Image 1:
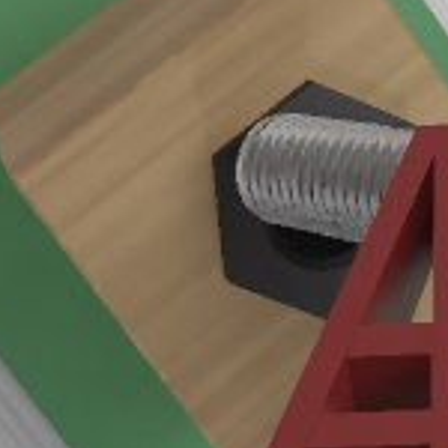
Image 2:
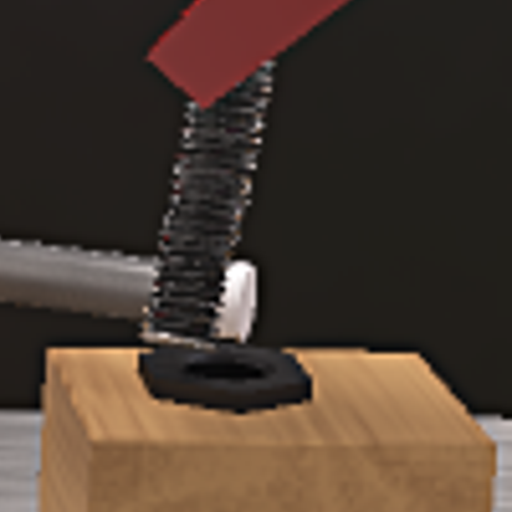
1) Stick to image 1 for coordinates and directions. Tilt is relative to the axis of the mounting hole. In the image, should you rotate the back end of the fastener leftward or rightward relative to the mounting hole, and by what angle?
Leftward, 22°
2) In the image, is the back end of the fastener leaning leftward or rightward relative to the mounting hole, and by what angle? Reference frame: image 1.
Rightward, 22°
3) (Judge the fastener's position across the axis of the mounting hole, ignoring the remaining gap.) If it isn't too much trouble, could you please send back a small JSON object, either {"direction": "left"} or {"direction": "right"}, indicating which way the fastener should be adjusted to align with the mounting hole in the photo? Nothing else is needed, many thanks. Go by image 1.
{"direction": "right"}
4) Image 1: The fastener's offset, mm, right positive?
-5 mm
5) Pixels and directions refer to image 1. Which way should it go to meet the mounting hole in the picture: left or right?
Right
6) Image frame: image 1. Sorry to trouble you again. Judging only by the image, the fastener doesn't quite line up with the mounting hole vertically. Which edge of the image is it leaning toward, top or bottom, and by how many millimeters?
Top, 4 mm
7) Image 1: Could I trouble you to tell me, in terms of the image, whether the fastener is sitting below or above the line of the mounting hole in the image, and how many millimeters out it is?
Above, 4 mm
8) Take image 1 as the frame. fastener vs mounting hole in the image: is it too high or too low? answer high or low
high
